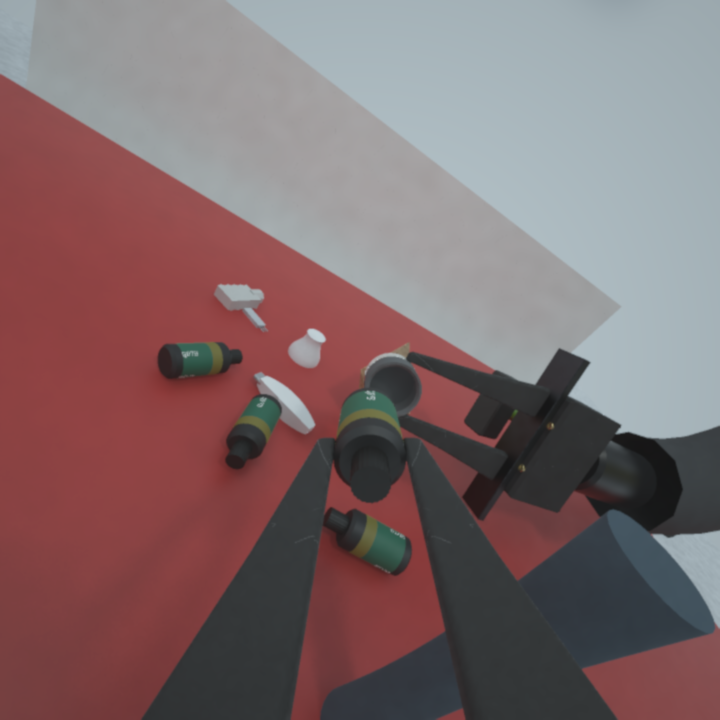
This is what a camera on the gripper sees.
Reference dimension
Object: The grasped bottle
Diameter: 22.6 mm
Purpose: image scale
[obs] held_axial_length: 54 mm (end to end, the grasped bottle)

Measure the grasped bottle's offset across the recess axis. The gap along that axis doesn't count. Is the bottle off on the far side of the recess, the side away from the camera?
No

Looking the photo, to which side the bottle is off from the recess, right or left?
Left

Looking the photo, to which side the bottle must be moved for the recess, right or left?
Right
